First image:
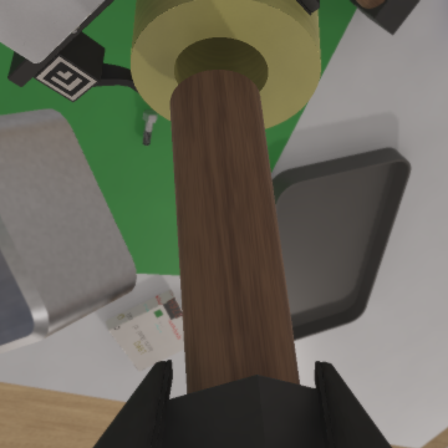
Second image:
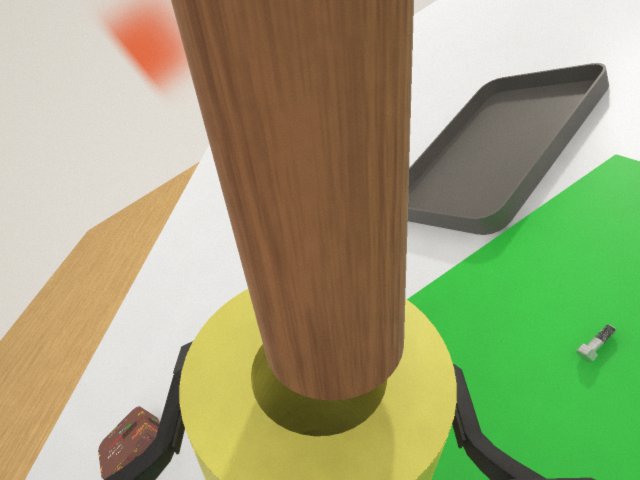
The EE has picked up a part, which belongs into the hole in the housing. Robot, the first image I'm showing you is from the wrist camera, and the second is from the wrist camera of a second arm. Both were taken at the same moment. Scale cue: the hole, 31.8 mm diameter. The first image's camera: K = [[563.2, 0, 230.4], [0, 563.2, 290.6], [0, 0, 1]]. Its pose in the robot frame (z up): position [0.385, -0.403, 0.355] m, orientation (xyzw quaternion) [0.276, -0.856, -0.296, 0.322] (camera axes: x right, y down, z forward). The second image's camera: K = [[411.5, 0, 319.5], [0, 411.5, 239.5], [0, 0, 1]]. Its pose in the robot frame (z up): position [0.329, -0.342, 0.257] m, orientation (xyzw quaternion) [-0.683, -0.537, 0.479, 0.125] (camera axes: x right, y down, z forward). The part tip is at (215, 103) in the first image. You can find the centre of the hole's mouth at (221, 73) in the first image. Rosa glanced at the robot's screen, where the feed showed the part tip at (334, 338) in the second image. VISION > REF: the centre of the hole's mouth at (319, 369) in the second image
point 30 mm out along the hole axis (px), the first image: (219, 148)
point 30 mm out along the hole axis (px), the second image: (318, 275)
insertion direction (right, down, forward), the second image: [0.00, 0.79, 0.61]
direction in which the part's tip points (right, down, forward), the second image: [0.10, 0.81, 0.58]
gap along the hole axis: 9.9 mm
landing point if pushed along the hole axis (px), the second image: (333, 365)
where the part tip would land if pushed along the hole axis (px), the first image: (216, 80)
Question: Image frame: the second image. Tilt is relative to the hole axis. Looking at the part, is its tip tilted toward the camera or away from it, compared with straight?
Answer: toward
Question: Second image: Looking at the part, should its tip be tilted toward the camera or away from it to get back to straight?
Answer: away
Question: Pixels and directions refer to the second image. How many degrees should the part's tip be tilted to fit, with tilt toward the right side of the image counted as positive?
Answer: -6°
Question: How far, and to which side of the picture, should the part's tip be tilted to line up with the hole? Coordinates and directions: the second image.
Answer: 6° to the left
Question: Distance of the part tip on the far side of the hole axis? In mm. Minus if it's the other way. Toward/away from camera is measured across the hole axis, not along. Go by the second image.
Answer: 1.1
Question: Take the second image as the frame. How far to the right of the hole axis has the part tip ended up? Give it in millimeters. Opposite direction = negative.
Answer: 3.3
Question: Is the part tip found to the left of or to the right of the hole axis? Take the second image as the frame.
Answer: right
